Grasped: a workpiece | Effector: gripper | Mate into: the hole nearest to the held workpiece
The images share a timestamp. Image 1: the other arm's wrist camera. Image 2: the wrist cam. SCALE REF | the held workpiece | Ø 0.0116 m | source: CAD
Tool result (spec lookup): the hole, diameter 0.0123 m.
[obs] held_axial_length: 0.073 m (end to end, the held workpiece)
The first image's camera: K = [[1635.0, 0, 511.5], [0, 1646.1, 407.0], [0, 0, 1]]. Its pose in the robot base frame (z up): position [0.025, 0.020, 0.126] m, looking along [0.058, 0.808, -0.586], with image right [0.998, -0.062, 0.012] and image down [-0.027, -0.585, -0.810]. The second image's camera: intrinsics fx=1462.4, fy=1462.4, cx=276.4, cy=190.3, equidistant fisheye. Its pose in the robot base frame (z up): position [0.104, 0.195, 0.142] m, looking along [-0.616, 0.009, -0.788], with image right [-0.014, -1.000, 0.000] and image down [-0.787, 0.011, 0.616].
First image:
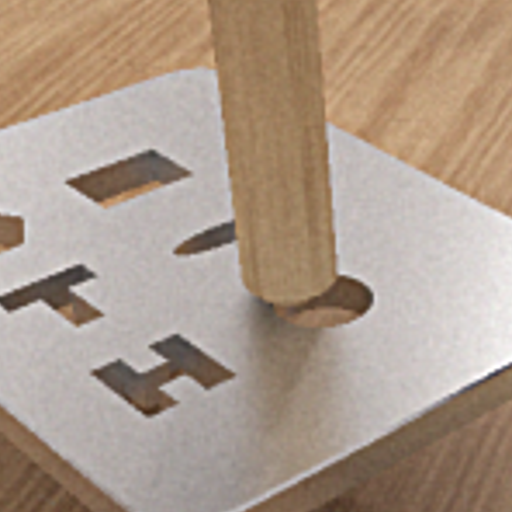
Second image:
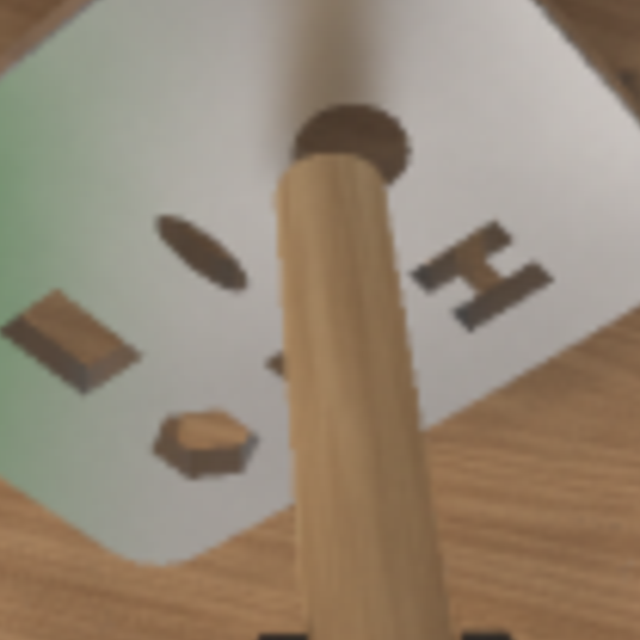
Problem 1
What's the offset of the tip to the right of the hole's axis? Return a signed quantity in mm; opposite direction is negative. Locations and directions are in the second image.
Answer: -2.6
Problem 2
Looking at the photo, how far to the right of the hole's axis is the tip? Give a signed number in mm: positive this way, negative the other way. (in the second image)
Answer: -2.6
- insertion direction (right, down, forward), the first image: [-0.01, 0.81, 0.59]
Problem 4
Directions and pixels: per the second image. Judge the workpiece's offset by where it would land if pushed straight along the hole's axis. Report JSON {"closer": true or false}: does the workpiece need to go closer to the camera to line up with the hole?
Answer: {"closer": true}
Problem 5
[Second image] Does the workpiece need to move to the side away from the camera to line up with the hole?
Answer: No
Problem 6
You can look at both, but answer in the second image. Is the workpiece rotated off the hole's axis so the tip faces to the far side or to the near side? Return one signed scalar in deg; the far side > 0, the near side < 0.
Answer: -1
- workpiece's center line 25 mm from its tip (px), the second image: [347, 354]
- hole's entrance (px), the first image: [323, 299]
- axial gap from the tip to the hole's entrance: 0.3 mm
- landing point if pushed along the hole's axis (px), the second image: [328, 183]
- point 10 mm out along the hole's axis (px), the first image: [318, 227]
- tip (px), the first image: [291, 288]
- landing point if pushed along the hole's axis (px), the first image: [291, 290]
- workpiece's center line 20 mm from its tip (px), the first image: [276, 141]
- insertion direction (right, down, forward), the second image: [0.00, -0.62, 0.79]
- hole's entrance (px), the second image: [351, 152]
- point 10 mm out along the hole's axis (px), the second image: [355, 213]
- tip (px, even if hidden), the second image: [329, 184]
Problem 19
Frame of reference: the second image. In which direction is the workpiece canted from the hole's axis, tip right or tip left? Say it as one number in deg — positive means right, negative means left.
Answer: -2
